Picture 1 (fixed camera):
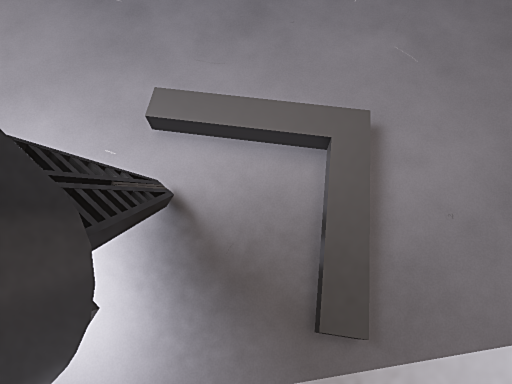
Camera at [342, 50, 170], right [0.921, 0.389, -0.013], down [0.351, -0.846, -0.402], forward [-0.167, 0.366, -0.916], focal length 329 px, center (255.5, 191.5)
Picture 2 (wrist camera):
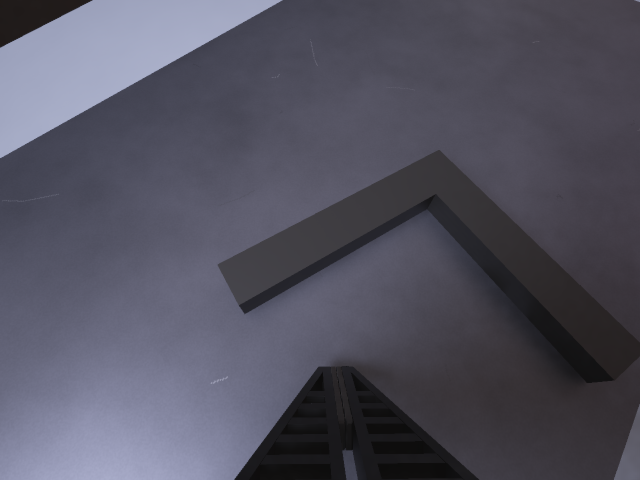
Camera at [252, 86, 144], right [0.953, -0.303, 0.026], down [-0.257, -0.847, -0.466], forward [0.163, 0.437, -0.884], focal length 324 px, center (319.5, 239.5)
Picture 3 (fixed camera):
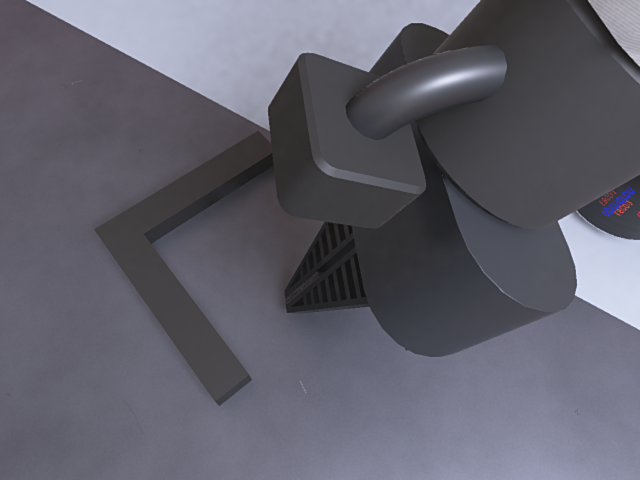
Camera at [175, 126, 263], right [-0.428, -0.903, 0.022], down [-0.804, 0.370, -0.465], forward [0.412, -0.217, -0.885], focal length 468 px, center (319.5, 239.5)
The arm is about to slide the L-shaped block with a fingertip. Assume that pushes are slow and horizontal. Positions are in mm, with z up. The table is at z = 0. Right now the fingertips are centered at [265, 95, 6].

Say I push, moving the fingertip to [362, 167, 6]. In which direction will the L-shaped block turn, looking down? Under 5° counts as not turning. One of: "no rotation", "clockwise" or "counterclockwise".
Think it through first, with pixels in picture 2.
The push goes from [335, 376] to [462, 180].
In picture 2, it goes mostly up.
The center of mass is at [423, 243].
The push's line passes through the center of mass.
Pushing up, through the center of mass, slides it with almost no turn.
Answer: no rotation

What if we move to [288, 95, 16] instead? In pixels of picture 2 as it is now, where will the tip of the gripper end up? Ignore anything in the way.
[393, 355]
